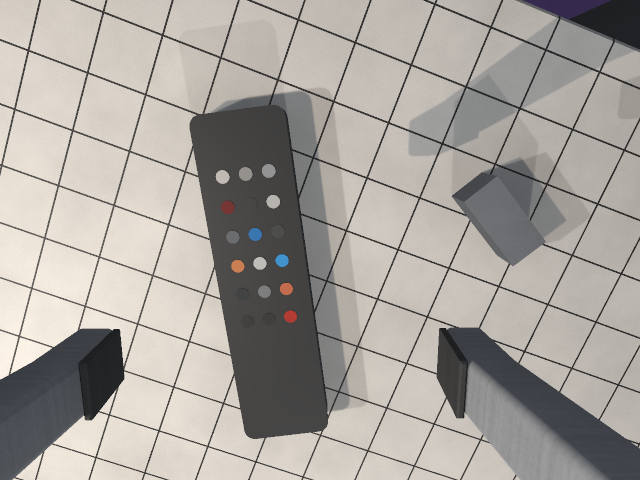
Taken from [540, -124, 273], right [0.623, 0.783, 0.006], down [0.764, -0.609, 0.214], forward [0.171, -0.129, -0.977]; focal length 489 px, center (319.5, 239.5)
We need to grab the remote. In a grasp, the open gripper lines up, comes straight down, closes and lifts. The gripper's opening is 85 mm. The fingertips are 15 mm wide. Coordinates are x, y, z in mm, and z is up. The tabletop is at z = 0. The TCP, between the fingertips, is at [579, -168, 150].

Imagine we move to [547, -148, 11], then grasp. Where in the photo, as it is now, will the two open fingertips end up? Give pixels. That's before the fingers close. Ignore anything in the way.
[211, 172] and [371, 172]

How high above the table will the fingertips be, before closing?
11 mm

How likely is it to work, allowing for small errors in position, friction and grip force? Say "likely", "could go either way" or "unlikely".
unlikely
